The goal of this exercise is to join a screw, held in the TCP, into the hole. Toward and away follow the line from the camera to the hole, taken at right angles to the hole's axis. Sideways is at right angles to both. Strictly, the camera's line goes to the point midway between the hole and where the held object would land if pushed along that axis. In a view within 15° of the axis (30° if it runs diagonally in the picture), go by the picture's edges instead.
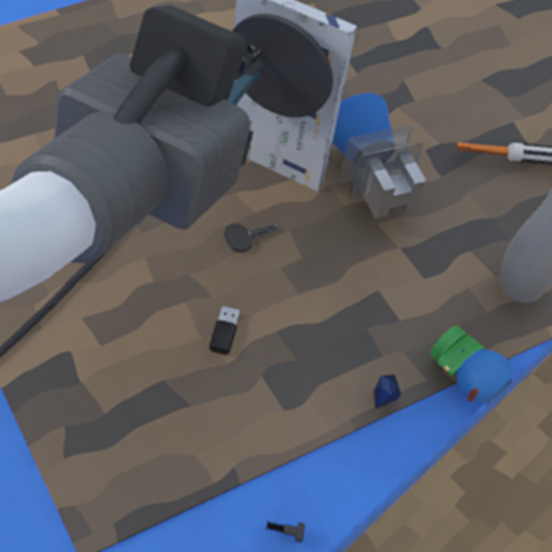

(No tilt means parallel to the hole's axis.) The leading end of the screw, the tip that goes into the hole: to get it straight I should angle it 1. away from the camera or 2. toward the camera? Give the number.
2

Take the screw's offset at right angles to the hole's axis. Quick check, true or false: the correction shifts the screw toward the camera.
False

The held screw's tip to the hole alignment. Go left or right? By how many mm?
left, 4.5 mm

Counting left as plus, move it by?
4.5 mm

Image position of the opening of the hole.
[251, 49]

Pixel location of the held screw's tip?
[258, 52]

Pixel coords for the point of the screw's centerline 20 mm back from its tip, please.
[243, 65]

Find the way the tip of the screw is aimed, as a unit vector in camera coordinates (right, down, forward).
[0.51, -0.57, 0.65]

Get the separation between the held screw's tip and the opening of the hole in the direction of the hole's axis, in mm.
0.6 mm

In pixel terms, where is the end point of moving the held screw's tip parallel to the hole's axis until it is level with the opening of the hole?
[258, 51]
